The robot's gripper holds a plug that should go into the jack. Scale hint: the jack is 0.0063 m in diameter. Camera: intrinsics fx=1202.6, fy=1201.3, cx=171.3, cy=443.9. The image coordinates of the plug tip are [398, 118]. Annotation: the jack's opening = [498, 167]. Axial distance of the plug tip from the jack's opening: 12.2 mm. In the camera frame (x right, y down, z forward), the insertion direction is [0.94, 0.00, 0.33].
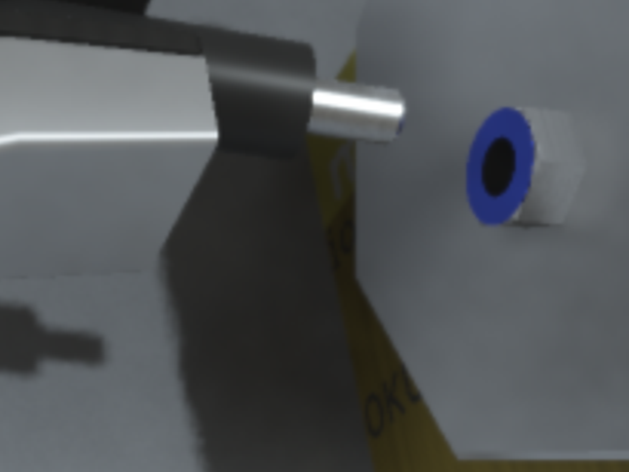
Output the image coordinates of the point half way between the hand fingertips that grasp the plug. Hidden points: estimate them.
[156, 59]
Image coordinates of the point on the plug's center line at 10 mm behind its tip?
[305, 104]
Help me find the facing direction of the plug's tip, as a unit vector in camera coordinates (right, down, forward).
[0.97, 0.09, 0.21]
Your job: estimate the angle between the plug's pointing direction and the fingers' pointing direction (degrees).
8
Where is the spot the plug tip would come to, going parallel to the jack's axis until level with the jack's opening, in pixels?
[499, 129]
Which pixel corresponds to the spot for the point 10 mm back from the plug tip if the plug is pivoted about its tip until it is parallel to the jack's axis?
[309, 109]
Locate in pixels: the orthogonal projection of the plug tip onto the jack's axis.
[397, 157]
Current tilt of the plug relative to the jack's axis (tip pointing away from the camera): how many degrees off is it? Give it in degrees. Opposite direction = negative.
-8
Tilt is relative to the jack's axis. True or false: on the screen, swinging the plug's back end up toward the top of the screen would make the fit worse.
True
